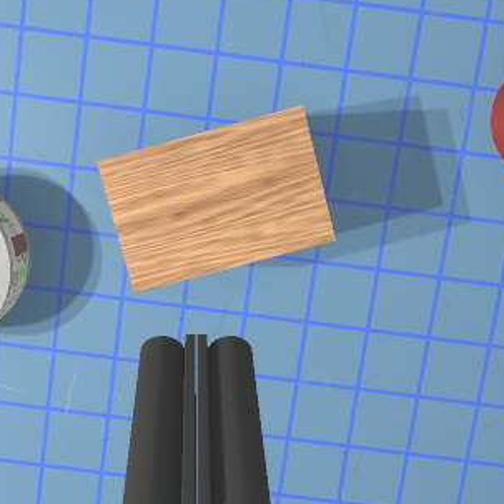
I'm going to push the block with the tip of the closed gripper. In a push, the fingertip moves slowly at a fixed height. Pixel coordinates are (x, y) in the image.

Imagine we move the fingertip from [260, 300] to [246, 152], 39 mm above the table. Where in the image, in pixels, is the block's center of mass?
[214, 196]

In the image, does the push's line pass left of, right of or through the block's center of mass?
Right of it

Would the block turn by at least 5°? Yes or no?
Yes
